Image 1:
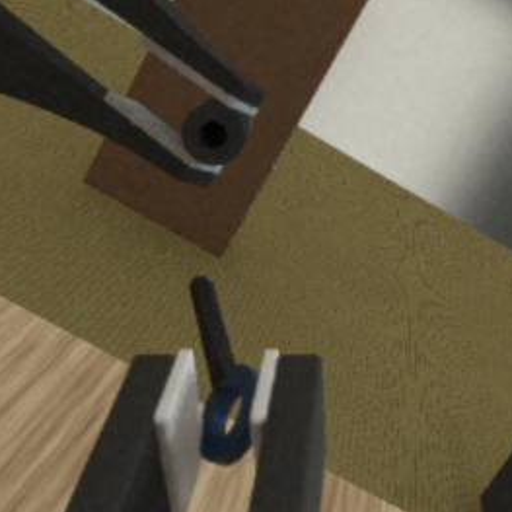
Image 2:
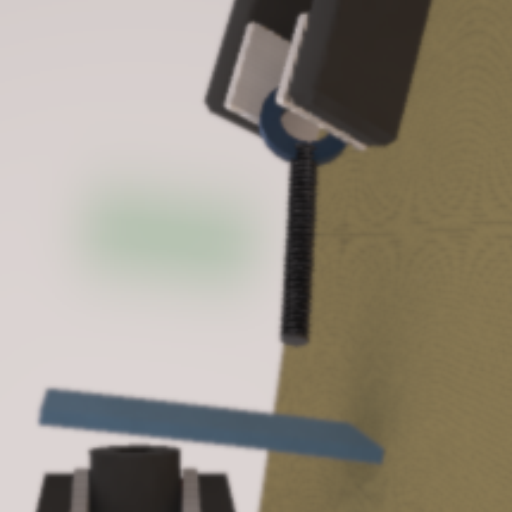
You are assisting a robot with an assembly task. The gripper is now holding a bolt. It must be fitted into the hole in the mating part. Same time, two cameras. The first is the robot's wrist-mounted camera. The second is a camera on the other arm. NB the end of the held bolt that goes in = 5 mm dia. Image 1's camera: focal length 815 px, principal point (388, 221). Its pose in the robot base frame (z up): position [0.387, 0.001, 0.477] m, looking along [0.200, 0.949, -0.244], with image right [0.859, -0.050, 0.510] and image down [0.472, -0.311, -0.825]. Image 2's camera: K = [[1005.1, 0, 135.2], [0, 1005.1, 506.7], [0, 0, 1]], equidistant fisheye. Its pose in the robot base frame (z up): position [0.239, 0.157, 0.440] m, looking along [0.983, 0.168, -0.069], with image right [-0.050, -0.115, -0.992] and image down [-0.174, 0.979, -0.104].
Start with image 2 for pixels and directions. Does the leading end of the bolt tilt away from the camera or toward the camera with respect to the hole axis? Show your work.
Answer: If it were straight, the bolt would be seen about 89° from end-on
It's seen about 109° from end-on
Its tail end leans 109 - 89 = 20° away from the camera, so its leading end points toward the camera
Answer: Toward
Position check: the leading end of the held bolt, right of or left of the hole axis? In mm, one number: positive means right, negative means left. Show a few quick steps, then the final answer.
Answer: Leading end at (294, 341), hole at (135, 449)
Gap along the axis ≈ 15.2 mm
Pushed straight in, it lands at (293, 438)
Its miss has a component of 158.8 px right
Scale that way ≈ 6.66 px/mm
Offset = 158.8 / 6.66 = 23.8 mm
Answer: 23.8
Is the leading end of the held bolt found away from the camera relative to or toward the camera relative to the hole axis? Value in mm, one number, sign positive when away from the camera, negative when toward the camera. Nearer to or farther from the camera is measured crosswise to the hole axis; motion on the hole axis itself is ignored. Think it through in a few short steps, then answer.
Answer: Leading end at (294, 341), hole at (135, 449)
Gap along the axis ≈ 15.2 mm
Pushed straight in, it lands at (293, 438)
Its miss has a component of 11.8 px away from the camera
Scale that way ≈ 0.75 px/mm
Offset = 11.8 / 0.75 = 15.7 mm
Answer: 15.7
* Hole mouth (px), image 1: (212, 135)
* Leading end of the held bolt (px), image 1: (201, 284)
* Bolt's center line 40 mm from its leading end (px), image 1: (233, 414)
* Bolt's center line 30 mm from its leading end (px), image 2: (303, 173)
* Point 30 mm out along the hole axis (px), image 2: (132, 239)
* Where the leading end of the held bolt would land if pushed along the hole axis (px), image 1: (208, 265)
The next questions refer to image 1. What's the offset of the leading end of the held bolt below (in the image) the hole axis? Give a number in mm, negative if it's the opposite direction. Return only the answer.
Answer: 28.5
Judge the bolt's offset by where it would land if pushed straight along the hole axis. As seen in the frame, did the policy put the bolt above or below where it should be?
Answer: Below
